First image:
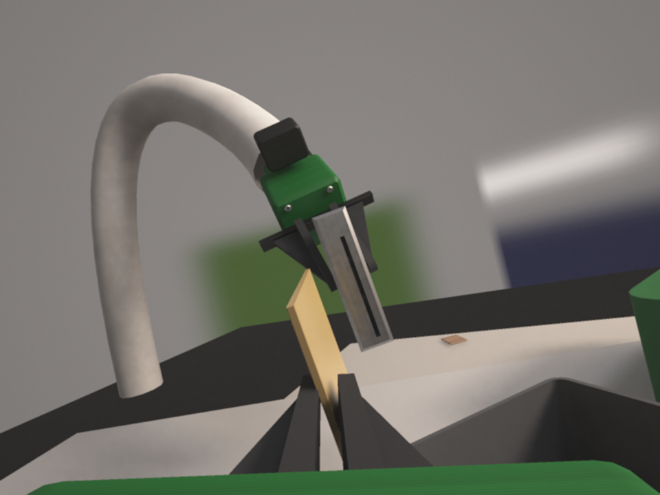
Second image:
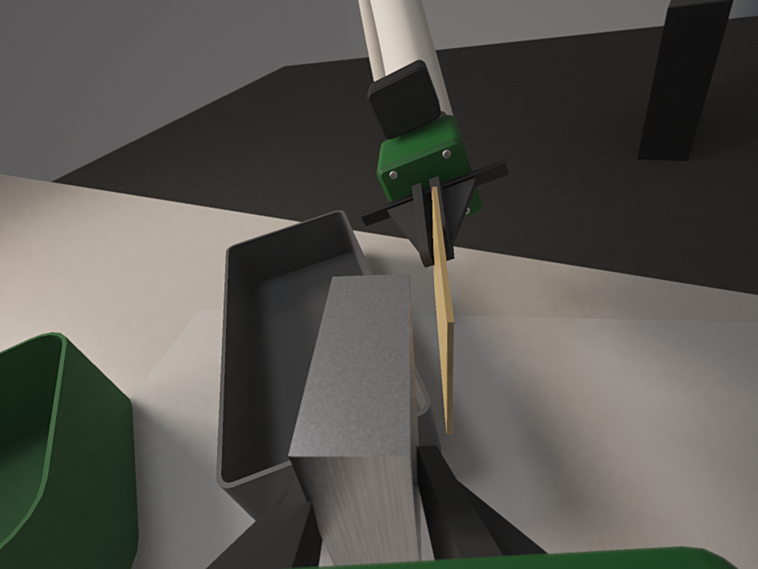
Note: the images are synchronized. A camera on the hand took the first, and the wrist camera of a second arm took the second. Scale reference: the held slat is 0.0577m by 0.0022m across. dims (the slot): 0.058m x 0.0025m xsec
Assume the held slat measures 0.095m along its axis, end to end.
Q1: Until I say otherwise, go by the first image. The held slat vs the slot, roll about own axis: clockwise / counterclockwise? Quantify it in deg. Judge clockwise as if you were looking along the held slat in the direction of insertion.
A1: 0°

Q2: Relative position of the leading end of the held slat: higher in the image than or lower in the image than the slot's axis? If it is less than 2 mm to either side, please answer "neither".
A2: Lower

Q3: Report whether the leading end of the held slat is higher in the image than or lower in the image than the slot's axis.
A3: Lower

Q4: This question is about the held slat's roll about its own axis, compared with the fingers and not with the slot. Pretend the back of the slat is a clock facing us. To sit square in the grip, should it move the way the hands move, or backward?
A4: It should move the way the hands move, 18°.
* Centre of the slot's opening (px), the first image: (360, 286)
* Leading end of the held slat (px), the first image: (326, 320)
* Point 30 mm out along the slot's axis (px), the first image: (367, 296)
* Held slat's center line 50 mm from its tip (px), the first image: (327, 352)
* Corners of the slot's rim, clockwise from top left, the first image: (339, 237), (344, 235), (380, 335), (376, 337)
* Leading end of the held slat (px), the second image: (449, 385)
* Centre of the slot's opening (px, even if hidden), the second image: (377, 383)
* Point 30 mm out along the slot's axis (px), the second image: (382, 319)
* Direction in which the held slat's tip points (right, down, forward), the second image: [-0.06, 0.61, -0.79]
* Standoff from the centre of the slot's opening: 6.6 mm
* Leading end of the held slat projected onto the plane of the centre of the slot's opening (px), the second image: (451, 401)
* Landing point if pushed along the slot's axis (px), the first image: (326, 318)
